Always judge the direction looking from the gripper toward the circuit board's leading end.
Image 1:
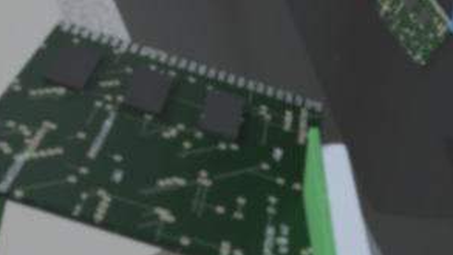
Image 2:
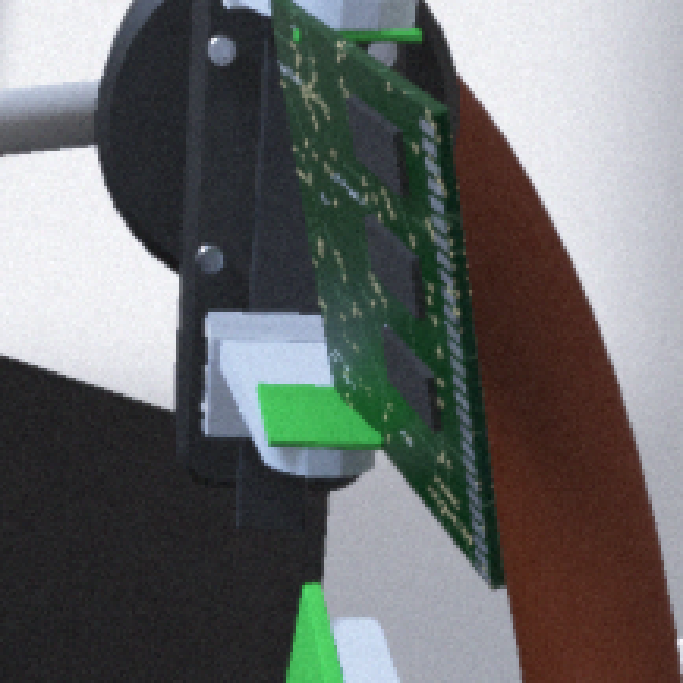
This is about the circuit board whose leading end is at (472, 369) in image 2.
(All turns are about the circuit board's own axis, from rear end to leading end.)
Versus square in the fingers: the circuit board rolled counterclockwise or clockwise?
clockwise
